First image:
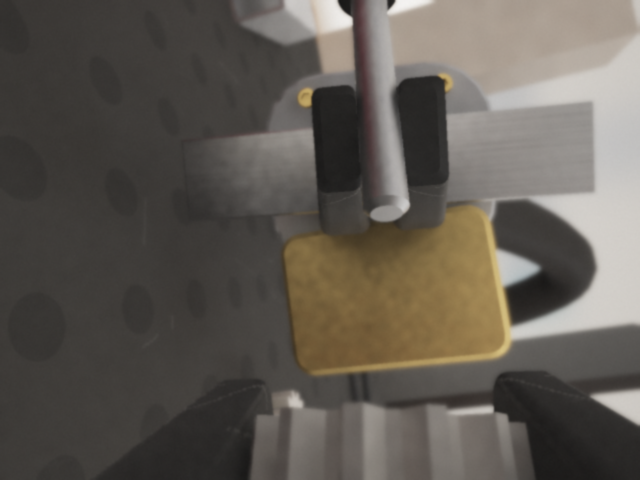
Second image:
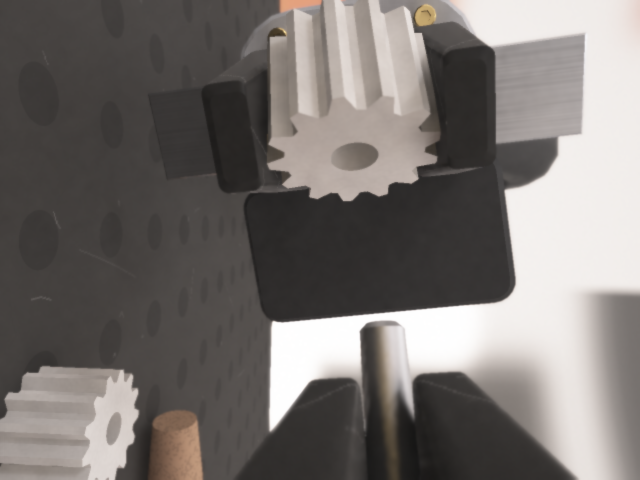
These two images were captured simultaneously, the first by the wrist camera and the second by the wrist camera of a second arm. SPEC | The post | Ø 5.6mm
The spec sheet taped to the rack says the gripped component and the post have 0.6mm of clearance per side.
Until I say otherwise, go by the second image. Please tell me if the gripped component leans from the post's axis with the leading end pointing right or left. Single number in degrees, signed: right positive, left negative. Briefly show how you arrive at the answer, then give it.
Leading end at [354, 157]
10 mm back along its center line: [348, 101]
If it were straight, that would be at [350, 98]
The difference has a component of 2.3 px left
At about 6.78 px/mm, that's 2.3 / 6.78 = 0.3 mm
Its back end leans asin(0.3 / 10) = 2° that way, so its leading end points right
So: +2

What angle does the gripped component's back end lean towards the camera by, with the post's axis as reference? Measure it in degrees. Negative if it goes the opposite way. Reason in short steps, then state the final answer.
Leading end at [354, 157]
10 mm back along its center line: [348, 101]
If it were straight, that would be at [350, 98]
The difference has a component of 3.1 px away from the camera
At about 4.29 px/mm, that's 3.1 / 4.29 = 0.7 mm
Its back end leans asin(0.7 / 10) = 4° that way, so its leading end points towards the camera
So: -4
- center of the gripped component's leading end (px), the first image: [384, 427]
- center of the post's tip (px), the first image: [386, 213]
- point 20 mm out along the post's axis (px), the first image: [401, 391]
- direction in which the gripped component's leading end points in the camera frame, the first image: [0.04, -0.87, 0.50]
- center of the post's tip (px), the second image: [381, 322]
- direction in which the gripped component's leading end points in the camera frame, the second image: [0.06, 0.91, -0.42]
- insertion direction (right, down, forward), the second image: [0.03, 0.94, -0.35]
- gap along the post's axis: 23.2 mm
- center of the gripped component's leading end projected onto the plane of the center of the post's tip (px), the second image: [366, 324]
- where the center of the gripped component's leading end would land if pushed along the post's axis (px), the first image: [370, 211]
